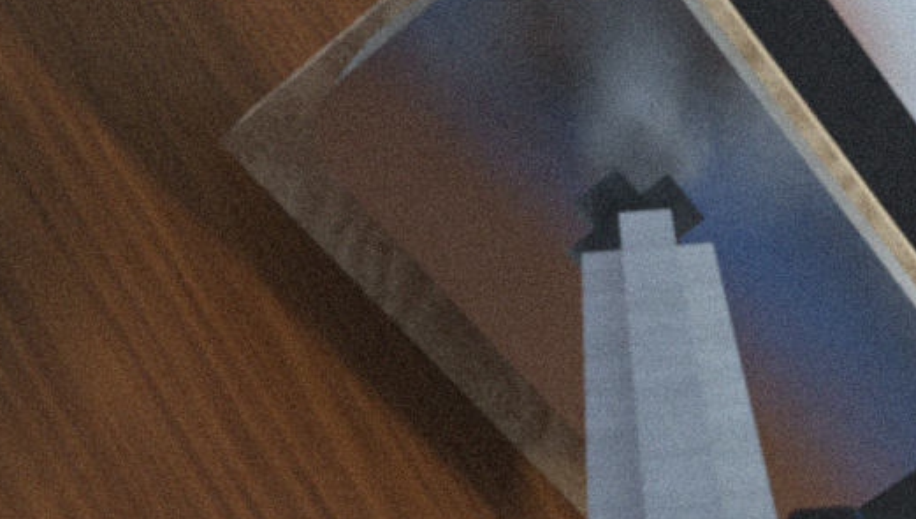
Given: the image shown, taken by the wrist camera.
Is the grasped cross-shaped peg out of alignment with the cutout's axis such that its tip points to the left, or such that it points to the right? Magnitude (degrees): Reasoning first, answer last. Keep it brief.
Tip at (648, 266)
50 mm back along its center line: (675, 481)
If it were straight, that would be at (663, 453)
The difference has a component of 10.4 px to the right
At about 10.08 px/mm, that's 10.4 / 10.08 = 1.0 mm
Its rear end leans asin(1.0 / 50) = 1° that way, so its tip points to the left
So: 1° left
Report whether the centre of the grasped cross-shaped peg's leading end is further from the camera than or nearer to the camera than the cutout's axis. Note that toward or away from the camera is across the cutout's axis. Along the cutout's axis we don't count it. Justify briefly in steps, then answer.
Tip at (648, 266), cutout at (635, 235)
Gap along the axis ≈ 21.7 mm
Pushed straight in, it lands at (644, 213)
Its miss has a component of 21.6 px nearer to the camera
Scale that way ≈ 6.36 px/mm
Offset = 21.6 / 6.36 = 3.4 mm
So: Nearer
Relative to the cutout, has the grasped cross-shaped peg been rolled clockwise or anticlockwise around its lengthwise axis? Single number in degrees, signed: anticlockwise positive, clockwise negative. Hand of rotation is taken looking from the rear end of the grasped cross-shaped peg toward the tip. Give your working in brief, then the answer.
Across its tip, its midline runs from (593, 271) to (703, 262)
Matched to the cutout, that would run from (605, 298) to (692, 234)
So it's rolled about 34° clockwise
So: -34
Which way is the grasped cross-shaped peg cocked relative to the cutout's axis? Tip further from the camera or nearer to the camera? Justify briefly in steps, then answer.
Tip at (648, 266)
50 mm back along its center line: (675, 481)
If it were straight, that would be at (663, 453)
The difference has a component of 29.7 px further from the camera
At about 8.72 px/mm, that's 29.7 / 8.72 = 3.4 mm
Its rear end leans asin(3.4 / 50) = 4° that way, so its tip points nearer to the camera
So: Nearer
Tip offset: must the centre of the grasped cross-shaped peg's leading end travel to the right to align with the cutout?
No
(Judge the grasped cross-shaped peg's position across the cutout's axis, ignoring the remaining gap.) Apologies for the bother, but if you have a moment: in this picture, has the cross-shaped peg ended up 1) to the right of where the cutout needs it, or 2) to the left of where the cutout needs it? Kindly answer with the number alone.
1
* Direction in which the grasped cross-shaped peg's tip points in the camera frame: [-0.09, -0.49, 0.87]
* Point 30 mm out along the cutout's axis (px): (640, 316)
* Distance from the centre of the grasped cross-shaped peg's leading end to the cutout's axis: 3.7 mm
